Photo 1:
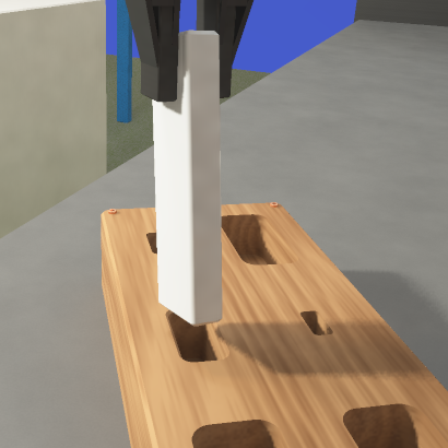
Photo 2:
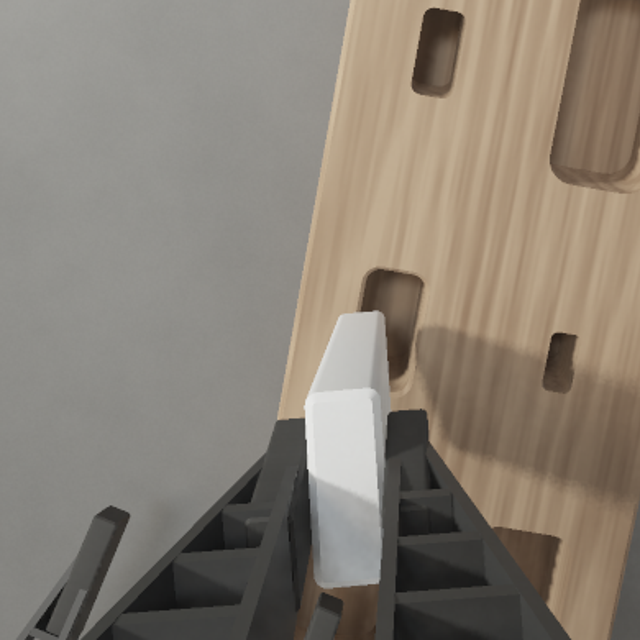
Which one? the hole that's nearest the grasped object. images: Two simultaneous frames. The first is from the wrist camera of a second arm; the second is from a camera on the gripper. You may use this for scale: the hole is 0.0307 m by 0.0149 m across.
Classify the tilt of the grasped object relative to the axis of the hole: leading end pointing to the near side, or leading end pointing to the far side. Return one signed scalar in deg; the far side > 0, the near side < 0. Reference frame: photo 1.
-13
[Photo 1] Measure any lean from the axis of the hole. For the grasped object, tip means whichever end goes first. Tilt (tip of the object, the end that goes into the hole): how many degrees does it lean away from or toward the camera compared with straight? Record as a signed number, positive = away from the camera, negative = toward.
-13°
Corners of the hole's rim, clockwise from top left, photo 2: (368, 268), (427, 278), (405, 396), (346, 386)
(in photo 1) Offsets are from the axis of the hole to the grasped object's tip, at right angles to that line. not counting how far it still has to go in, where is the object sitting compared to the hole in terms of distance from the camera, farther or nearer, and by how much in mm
nearer, 6.2 mm
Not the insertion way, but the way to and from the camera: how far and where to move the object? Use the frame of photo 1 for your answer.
6.2 mm farther from the camera
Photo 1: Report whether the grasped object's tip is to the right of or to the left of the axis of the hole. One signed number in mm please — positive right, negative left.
-2.7
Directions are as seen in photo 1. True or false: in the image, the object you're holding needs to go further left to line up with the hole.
False
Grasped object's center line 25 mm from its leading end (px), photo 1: (187, 238)
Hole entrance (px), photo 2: (387, 332)
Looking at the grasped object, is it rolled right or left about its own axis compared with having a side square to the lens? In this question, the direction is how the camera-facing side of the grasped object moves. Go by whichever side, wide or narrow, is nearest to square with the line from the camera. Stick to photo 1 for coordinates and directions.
Right
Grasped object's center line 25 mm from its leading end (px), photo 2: (361, 393)
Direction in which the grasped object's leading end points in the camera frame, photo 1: [0.02, 0.98, 0.18]
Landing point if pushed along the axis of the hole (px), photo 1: (187, 342)
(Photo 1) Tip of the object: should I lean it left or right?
Left.
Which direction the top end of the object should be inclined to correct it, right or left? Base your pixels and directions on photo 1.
It should be inclined to the right.
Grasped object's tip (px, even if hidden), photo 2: (364, 370)
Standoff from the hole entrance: 11.5 mm
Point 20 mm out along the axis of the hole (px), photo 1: (199, 281)
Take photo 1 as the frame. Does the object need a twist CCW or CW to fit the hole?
It needs a 14° twist CW.
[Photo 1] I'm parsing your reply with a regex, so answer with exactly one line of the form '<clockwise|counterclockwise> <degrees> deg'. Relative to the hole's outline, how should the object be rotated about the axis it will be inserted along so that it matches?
clockwise 14 deg
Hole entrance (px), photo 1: (196, 332)
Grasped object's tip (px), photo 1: (189, 312)
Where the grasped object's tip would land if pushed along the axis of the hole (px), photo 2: (367, 350)
